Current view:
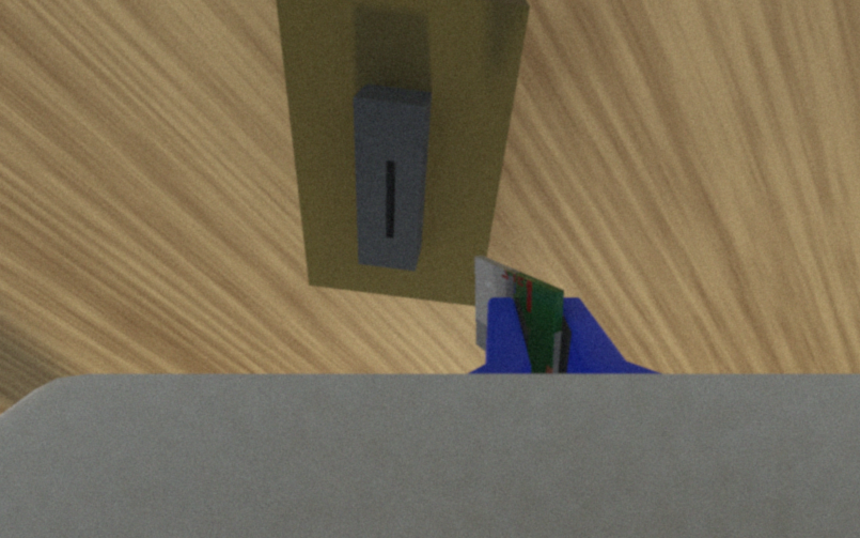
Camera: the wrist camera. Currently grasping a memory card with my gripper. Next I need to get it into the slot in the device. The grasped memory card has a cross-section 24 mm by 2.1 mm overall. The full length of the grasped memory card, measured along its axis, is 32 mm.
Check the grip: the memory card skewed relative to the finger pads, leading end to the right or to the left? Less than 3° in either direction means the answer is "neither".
left
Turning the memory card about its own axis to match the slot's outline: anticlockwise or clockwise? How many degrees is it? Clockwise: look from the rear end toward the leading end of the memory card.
3.8° clockwise
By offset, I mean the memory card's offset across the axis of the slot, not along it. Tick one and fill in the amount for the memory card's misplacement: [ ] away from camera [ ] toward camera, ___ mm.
Away from camera, 8.2 mm
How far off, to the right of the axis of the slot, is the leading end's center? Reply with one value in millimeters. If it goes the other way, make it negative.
29.3
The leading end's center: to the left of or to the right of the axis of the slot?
right
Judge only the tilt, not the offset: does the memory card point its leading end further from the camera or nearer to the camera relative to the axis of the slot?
further
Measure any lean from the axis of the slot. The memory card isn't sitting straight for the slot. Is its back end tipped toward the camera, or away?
Toward
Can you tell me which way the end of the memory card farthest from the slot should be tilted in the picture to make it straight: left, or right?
Left
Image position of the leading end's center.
[478, 300]
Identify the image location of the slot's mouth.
[390, 201]
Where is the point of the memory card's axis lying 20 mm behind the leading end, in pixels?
[522, 327]
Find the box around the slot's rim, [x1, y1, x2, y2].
[385, 160, 395, 238]
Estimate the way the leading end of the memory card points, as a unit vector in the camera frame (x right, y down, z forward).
[-0.45, -0.28, 0.85]
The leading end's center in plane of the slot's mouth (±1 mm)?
no
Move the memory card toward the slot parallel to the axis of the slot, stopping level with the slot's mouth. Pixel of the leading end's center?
[481, 247]
